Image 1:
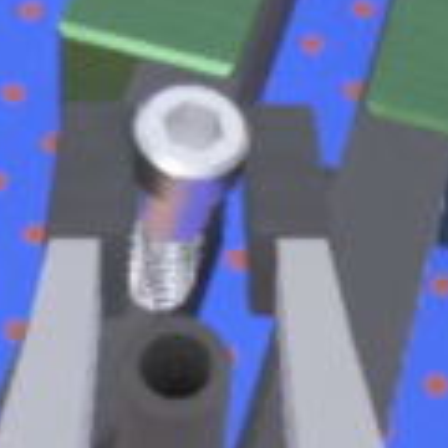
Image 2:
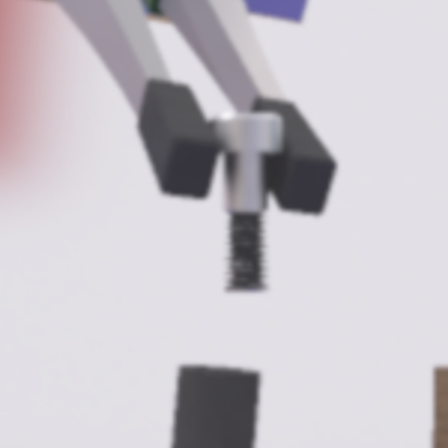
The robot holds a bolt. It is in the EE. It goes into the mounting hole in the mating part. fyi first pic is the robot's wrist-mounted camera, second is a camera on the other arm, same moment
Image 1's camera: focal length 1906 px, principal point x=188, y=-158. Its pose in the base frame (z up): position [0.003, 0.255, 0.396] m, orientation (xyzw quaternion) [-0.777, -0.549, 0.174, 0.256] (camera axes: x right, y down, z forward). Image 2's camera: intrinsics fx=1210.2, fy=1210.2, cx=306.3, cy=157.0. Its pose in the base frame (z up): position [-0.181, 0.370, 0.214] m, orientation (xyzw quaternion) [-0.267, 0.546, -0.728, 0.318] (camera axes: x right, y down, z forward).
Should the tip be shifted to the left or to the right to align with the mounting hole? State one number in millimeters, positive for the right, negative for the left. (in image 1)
2
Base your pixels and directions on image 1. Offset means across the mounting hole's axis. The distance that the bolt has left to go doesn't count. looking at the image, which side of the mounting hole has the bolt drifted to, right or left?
left
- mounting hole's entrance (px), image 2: x=219, y=369
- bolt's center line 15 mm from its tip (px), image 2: x=245, y=172
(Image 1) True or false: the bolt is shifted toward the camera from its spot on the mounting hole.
False
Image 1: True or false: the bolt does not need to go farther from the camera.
True
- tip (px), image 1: x=157, y=282
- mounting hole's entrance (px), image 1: x=176, y=366
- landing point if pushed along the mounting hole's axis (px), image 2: x=240, y=371
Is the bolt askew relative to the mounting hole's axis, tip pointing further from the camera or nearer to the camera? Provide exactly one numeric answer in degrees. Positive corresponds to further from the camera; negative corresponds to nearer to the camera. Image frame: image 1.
-1
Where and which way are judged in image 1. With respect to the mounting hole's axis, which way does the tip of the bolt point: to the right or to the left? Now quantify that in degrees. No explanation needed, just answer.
6 degrees left
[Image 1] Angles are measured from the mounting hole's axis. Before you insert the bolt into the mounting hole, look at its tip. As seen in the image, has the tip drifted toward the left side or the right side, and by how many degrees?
The left side, 6 degrees
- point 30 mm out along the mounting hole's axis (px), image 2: x=240, y=134
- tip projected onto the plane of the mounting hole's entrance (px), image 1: x=155, y=342
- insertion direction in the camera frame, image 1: [-0.03, 0.71, 0.70]
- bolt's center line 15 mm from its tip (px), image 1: x=181, y=179
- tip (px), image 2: x=247, y=291
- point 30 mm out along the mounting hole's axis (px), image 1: x=186, y=170
